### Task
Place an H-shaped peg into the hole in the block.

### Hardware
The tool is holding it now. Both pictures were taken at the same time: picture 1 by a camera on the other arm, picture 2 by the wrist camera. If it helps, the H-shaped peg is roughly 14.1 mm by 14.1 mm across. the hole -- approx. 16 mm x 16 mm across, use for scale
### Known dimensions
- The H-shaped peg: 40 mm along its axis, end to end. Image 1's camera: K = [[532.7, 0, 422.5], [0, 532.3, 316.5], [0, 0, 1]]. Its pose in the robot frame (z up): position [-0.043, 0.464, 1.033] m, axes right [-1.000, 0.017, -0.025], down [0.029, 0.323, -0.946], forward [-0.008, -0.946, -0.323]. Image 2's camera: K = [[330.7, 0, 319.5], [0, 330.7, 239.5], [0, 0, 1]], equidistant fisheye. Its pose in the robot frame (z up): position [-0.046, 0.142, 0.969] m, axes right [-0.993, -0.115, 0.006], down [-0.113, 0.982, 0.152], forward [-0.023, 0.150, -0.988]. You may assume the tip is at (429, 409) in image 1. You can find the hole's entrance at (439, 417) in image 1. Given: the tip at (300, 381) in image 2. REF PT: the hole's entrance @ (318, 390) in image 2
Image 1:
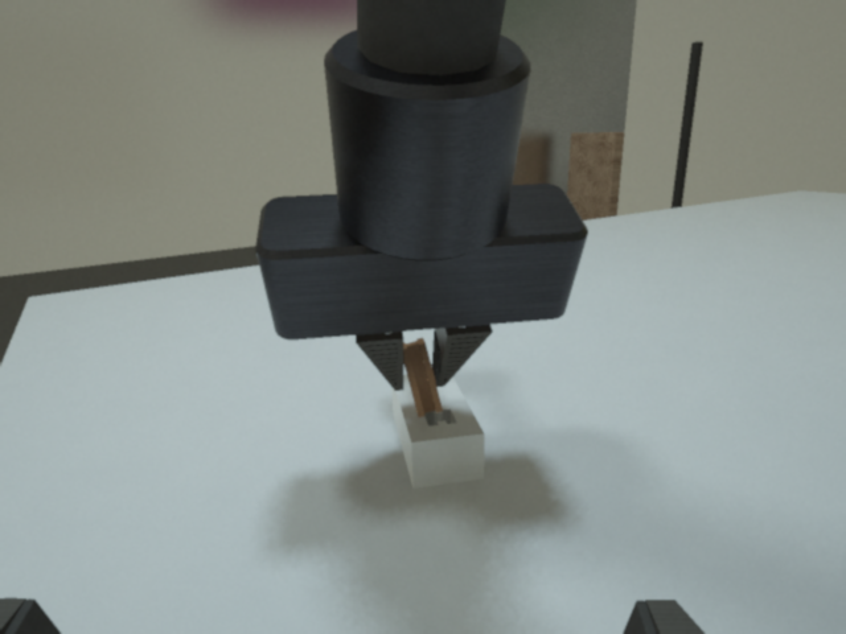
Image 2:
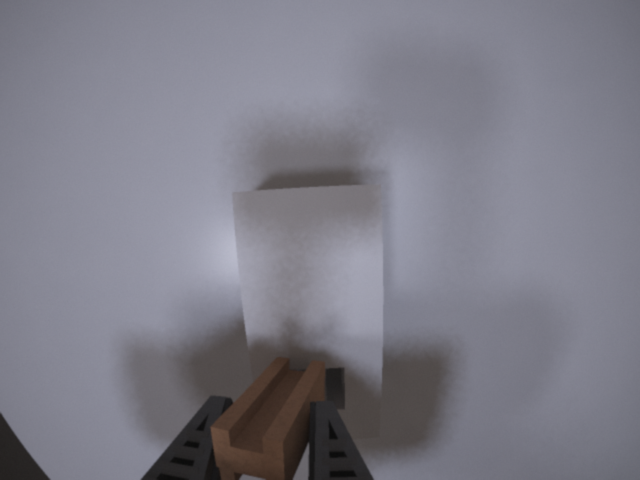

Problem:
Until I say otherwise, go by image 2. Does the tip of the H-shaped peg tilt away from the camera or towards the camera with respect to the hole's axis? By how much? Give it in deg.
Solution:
away, 7°

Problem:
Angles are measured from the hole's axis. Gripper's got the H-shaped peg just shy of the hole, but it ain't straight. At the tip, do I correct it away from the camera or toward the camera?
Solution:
Toward
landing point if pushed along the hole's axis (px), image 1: (429, 413)
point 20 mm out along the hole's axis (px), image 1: (439, 384)

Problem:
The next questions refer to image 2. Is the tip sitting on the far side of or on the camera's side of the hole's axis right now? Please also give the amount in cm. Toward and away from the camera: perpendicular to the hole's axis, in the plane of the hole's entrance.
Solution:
camera's side, 0.49 cm

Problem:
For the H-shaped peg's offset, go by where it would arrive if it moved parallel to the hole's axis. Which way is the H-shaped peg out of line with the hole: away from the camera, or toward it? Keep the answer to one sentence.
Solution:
It is out of line toward the camera.
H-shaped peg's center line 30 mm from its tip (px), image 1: (416, 360)
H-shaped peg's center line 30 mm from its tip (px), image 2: (265, 436)
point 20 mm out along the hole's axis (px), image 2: (318, 433)
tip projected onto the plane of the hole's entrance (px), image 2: (301, 376)
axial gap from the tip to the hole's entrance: 0.25 cm

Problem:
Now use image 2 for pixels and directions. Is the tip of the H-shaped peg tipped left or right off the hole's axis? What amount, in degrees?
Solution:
right, 12°

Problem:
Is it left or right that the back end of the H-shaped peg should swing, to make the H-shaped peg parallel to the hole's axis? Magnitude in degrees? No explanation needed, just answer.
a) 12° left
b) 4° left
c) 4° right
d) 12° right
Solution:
d

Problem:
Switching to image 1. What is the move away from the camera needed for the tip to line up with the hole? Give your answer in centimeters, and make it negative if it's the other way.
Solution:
-0.44

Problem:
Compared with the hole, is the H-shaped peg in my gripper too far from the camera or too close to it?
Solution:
It's too far from the camera.

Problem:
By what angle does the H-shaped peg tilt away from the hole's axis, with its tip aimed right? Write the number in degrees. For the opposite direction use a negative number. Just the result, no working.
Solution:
13
